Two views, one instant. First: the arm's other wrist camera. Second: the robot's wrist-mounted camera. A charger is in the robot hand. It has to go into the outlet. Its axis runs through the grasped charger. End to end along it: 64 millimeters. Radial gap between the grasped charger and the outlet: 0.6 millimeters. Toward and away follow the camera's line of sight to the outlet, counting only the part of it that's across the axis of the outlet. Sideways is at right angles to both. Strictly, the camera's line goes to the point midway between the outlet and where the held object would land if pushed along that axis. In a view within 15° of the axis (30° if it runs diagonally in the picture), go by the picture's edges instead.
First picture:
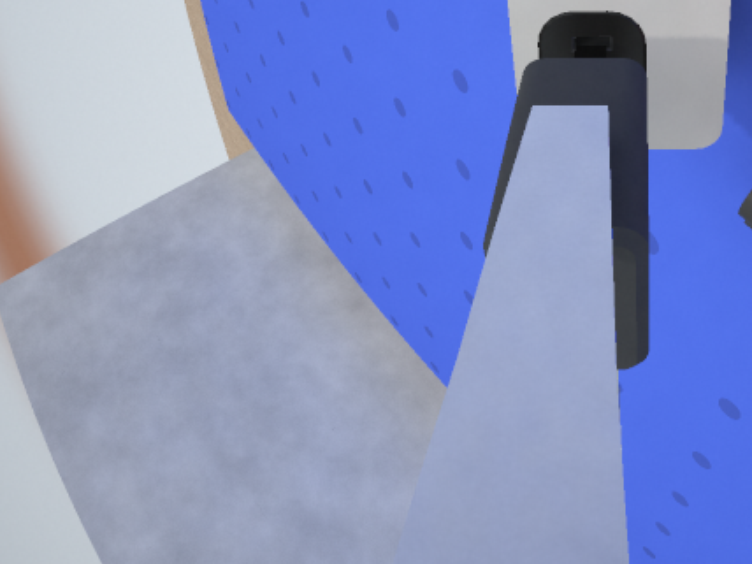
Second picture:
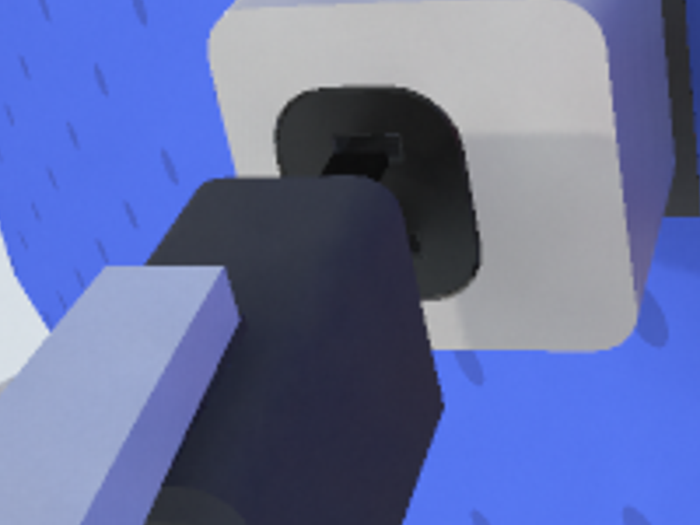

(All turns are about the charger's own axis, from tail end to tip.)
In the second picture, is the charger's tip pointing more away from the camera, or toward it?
away
